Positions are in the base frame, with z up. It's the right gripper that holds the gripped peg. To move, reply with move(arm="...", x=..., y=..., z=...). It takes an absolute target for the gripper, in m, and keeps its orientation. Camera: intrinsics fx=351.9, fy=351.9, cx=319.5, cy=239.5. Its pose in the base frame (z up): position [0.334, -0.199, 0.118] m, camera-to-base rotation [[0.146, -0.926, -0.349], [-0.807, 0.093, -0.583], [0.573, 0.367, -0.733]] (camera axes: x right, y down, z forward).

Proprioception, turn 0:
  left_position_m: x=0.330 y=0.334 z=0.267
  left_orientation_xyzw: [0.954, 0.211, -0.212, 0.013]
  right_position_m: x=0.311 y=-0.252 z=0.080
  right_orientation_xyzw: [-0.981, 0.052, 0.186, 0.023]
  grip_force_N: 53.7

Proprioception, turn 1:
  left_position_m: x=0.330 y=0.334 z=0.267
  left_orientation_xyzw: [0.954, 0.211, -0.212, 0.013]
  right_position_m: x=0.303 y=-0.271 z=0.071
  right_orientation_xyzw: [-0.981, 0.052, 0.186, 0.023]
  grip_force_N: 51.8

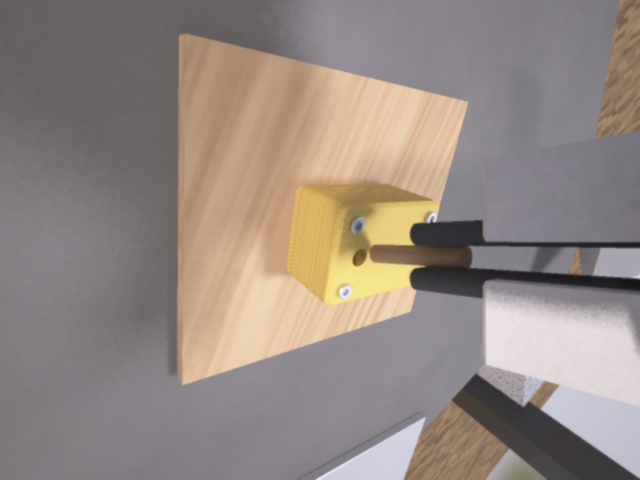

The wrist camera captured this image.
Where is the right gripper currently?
x=0.303 y=-0.271 z=0.071
